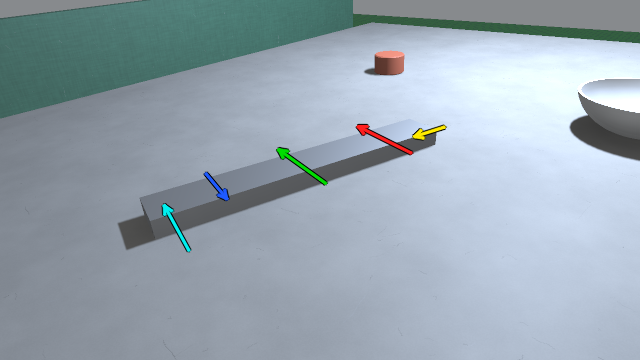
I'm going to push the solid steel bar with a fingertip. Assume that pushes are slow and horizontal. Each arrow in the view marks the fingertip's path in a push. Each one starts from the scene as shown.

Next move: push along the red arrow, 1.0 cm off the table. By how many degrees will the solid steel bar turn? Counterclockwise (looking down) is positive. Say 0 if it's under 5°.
25

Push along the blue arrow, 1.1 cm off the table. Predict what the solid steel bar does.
It slides, and turns counterclockwise by about 15° (seen from above).
